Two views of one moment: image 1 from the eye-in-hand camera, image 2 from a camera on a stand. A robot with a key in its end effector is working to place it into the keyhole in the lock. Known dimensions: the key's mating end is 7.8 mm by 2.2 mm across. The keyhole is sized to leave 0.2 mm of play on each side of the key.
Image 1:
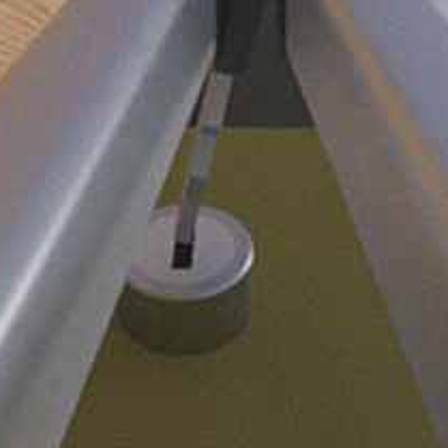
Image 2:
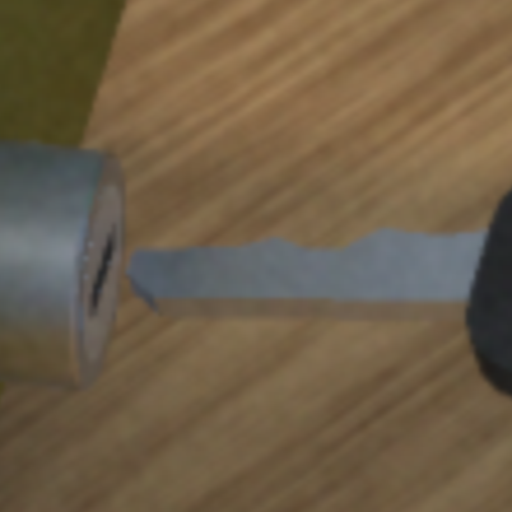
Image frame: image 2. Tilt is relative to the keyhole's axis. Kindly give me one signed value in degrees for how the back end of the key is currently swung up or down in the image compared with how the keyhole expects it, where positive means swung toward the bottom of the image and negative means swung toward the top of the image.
-6°
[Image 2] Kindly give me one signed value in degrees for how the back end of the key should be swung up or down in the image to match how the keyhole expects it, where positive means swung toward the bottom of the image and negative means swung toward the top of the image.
+6°
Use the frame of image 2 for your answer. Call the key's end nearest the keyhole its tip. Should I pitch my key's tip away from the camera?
No.
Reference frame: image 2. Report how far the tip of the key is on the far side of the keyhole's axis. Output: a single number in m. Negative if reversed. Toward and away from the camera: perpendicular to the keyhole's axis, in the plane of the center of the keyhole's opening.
+0.0004
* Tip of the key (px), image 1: [182, 236]
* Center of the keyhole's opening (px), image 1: [183, 247]
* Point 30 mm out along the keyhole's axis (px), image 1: [177, 54]
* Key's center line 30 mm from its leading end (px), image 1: [230, 37]
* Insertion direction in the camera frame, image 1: [0.00, 0.90, 0.43]
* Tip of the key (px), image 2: [133, 270]
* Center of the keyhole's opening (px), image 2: [102, 272]
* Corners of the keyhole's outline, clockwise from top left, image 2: [112, 223], [114, 247], [91, 322], [89, 297]
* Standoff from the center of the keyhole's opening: 0.0024 m
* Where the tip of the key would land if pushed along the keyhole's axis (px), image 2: [103, 267]
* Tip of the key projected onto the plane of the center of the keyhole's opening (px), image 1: [183, 250]
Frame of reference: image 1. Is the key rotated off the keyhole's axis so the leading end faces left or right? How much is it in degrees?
Left, 13°
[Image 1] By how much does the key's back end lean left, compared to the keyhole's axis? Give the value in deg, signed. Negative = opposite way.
-13
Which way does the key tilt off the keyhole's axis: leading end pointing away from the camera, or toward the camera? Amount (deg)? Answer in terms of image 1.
Toward, 3°
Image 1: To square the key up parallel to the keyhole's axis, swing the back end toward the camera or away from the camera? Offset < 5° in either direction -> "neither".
neither
